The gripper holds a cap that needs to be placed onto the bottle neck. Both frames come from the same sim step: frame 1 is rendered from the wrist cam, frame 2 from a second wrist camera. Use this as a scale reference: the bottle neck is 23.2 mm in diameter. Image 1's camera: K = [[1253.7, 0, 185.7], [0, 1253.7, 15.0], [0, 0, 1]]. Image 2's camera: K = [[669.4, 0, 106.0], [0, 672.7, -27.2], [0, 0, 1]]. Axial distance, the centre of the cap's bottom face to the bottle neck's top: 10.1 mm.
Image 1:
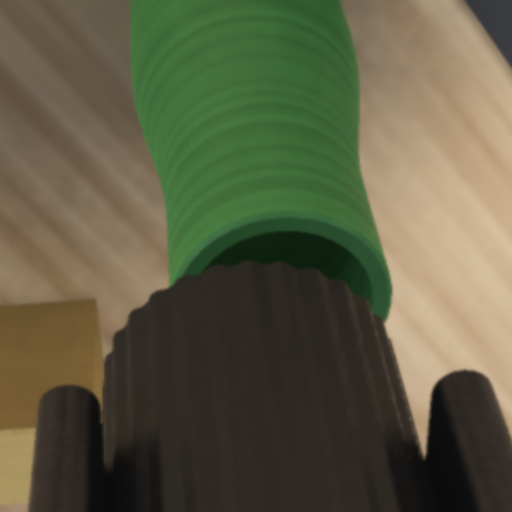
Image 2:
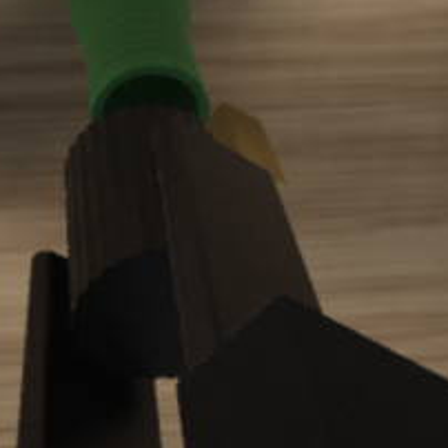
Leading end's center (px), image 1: (249, 375)
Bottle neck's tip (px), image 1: (281, 305)
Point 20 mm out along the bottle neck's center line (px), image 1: (306, 453)
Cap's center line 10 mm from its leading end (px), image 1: (259, 457)
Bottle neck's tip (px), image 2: (150, 115)
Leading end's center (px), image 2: (142, 166)
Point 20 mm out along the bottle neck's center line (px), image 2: (164, 192)
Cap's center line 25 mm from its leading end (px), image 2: (164, 286)
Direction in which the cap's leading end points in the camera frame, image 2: [-0.09, -0.45, 0.89]
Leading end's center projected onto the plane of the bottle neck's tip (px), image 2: (136, 129)
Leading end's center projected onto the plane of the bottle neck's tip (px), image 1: (240, 305)

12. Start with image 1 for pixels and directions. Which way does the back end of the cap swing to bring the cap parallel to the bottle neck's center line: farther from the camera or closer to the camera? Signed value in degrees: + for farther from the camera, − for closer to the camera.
-1
